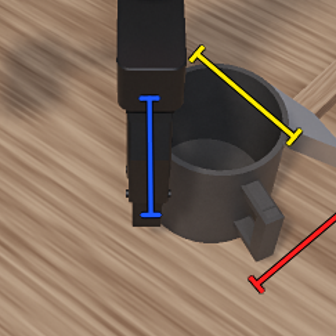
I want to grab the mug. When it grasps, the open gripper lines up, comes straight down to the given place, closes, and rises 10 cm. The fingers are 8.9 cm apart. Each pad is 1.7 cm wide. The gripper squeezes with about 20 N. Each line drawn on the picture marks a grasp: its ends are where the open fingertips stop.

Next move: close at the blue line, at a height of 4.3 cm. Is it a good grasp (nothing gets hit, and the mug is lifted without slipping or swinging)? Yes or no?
No
